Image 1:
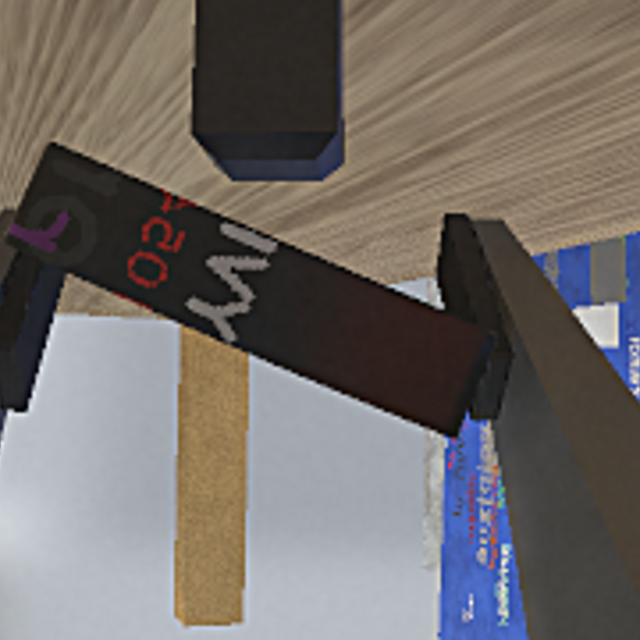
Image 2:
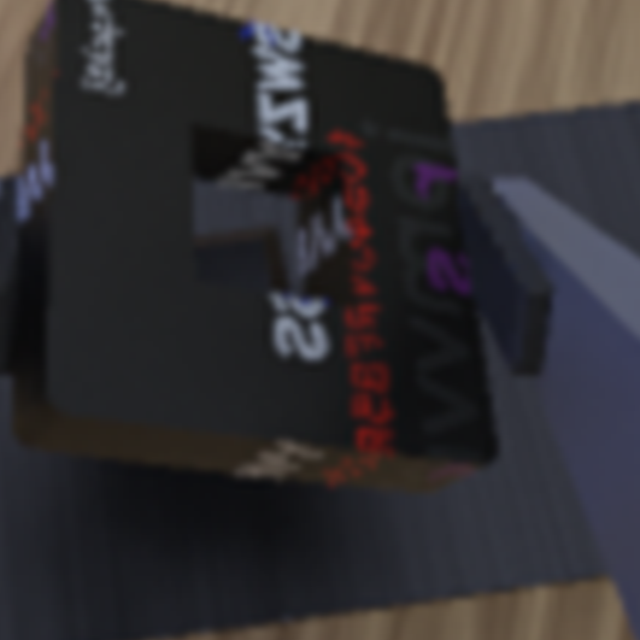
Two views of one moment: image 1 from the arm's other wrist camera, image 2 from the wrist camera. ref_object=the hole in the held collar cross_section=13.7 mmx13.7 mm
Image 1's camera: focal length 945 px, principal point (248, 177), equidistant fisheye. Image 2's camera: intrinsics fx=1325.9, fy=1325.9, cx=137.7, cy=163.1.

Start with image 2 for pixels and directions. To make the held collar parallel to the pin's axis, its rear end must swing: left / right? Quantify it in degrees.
Left, 21 degrees
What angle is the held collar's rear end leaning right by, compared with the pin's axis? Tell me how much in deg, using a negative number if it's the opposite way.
21
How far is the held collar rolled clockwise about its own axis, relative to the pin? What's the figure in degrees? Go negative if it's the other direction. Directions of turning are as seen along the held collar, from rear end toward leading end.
8
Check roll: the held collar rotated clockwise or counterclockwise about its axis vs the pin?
Clockwise
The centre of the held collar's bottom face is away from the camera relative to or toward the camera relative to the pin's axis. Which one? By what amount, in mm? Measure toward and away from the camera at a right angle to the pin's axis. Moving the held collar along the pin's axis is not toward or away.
Toward, 0.2 mm
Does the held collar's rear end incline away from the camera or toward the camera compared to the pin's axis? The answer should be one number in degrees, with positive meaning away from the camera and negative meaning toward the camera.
7
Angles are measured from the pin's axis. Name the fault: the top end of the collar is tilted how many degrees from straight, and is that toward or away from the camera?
7 degrees away from the camera
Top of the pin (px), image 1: (271, 171)
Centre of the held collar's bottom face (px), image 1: (269, 255)
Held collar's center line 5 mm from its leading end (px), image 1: (247, 306)
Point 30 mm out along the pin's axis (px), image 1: (264, 502)
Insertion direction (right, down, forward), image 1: [0.02, -0.98, 0.21]
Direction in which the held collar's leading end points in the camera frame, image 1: [0.40, -0.91, 0.14]
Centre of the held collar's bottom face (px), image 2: (227, 257)
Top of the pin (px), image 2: (221, 289)
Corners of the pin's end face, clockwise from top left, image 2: (165, 250), (262, 238), (279, 330), (179, 343)
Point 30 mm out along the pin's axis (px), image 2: (246, 129)
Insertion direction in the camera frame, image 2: [0.00, 0.45, 0.89]
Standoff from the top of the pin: 7.8 mm
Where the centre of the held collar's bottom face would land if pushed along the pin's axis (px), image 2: (222, 291)
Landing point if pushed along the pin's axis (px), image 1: (271, 170)
